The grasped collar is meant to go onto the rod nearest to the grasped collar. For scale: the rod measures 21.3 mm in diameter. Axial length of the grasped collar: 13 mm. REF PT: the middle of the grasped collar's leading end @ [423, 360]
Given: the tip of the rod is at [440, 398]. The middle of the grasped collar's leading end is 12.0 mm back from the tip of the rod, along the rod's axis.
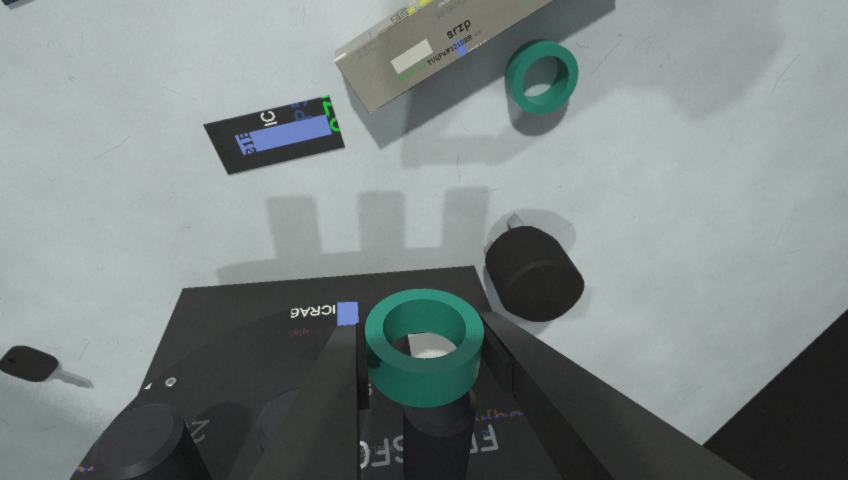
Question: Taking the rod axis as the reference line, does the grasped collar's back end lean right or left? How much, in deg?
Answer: 0°
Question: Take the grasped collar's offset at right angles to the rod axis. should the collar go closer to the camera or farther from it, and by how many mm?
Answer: closer to the camera, 3 mm
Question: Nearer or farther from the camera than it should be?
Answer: farther
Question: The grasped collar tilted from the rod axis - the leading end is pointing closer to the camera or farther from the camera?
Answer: Closer
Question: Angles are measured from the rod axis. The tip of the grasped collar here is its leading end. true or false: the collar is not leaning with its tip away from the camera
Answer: true
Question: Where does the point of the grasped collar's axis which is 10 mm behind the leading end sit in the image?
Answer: [424, 334]
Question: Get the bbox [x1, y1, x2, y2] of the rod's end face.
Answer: [410, 373, 470, 425]
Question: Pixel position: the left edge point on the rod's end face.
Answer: [410, 396]
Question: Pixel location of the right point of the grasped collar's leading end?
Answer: [478, 364]
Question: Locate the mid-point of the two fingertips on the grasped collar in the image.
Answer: [417, 329]
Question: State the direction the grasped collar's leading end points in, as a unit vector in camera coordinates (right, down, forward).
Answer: [-0.03, 0.84, 0.54]
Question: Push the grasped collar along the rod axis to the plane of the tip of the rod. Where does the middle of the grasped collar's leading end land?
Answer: [422, 387]
